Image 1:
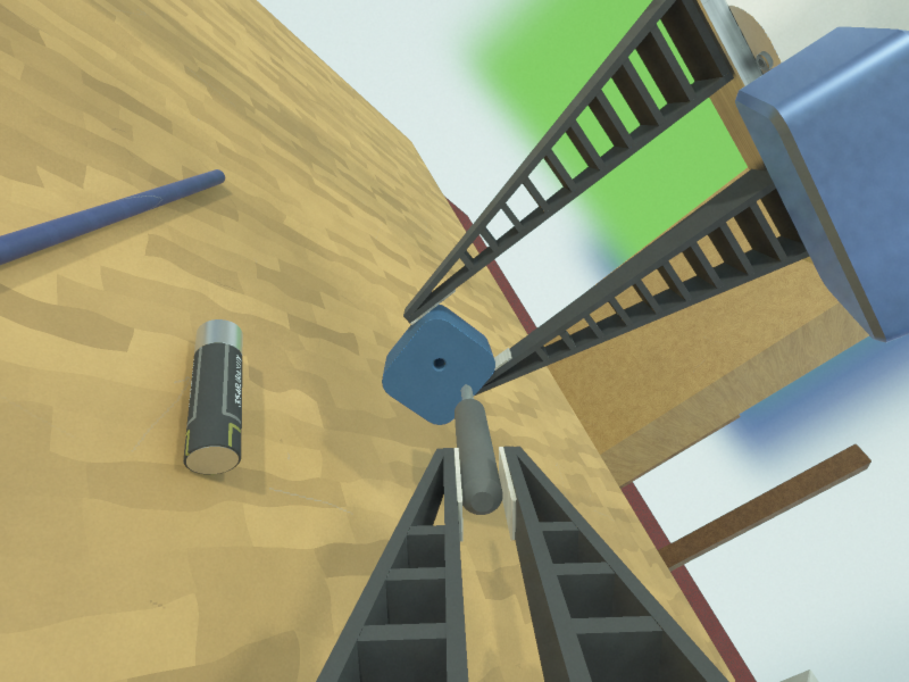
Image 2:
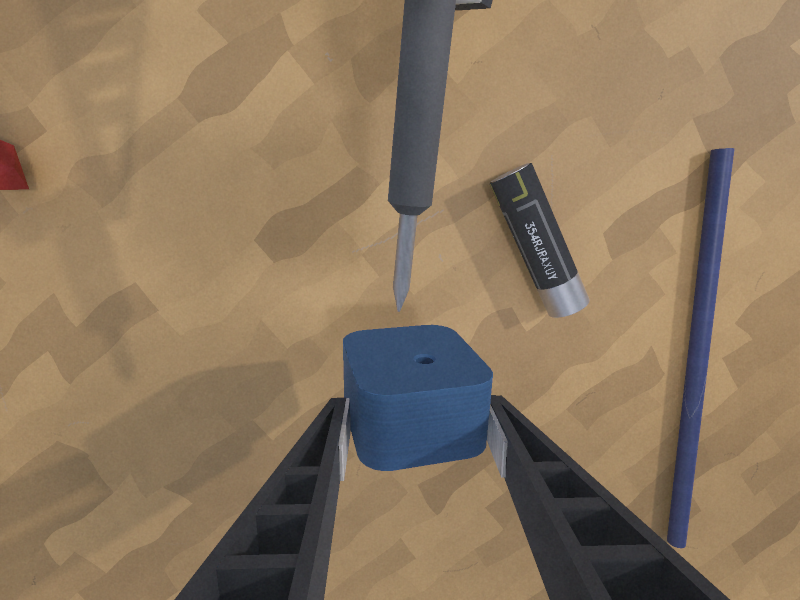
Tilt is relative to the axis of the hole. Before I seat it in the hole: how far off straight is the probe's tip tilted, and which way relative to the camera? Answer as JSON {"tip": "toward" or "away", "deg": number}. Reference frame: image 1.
{"tip": "away", "deg": 5}
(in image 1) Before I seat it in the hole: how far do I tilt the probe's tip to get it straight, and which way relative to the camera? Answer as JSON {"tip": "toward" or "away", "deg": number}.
{"tip": "toward", "deg": 5}
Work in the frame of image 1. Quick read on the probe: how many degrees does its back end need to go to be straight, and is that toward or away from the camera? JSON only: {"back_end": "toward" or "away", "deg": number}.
{"back_end": "away", "deg": 5}
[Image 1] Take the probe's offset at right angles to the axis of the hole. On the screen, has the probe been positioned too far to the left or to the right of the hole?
It has been positioned too far to the right.
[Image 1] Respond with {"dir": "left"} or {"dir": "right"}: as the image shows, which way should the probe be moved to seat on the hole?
{"dir": "left"}
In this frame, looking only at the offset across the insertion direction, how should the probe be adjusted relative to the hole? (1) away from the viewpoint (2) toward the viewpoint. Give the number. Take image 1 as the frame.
2
